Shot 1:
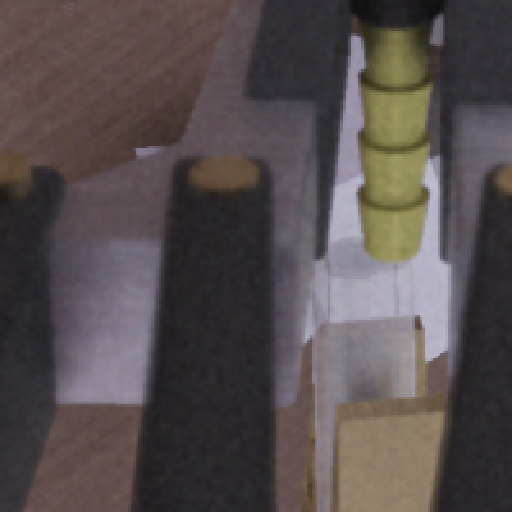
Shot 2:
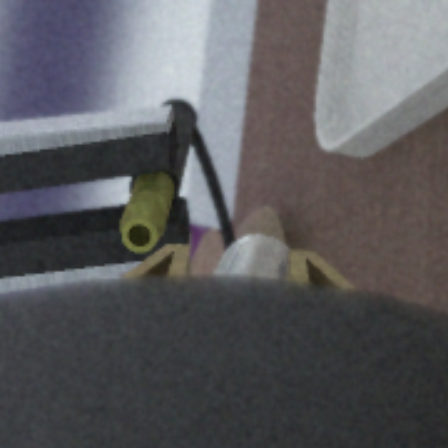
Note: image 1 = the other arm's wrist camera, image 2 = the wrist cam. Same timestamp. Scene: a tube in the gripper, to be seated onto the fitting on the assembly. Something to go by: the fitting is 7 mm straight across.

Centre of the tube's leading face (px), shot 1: [361, 255]
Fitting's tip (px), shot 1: [392, 248]
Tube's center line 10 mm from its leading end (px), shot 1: [363, 343]
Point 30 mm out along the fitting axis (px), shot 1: [387, 509]
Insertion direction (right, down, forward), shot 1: [0.03, -0.94, -0.33]
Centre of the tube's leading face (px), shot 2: [259, 271]
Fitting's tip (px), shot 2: [139, 235]
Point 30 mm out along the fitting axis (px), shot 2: [114, 314]
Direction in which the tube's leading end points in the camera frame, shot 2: [0.25, -0.38, 0.89]
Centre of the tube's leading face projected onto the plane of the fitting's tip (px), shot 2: [259, 244]
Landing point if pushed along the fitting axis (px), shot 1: [363, 160]

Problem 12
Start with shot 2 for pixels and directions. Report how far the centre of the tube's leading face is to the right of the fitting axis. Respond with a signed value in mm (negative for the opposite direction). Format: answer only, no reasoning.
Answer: +17.8

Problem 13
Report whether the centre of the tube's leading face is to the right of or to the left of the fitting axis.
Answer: Right

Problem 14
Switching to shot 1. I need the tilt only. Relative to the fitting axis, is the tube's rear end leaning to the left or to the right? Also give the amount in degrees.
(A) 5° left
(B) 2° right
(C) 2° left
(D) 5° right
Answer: B

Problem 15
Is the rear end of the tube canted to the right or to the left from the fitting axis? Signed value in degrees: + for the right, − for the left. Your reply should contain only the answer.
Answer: +2
